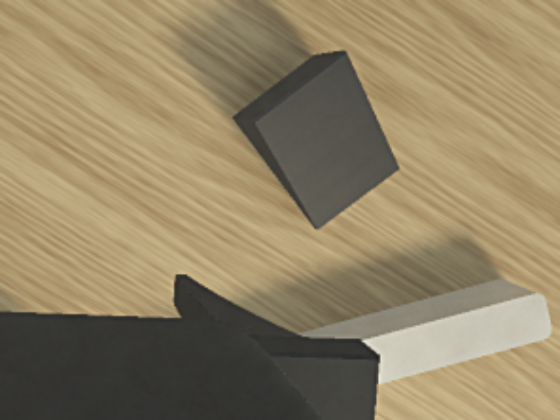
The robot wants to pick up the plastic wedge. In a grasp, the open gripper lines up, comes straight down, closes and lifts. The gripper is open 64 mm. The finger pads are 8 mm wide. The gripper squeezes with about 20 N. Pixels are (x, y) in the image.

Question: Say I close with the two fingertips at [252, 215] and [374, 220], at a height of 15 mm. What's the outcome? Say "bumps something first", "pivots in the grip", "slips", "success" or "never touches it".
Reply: never touches it
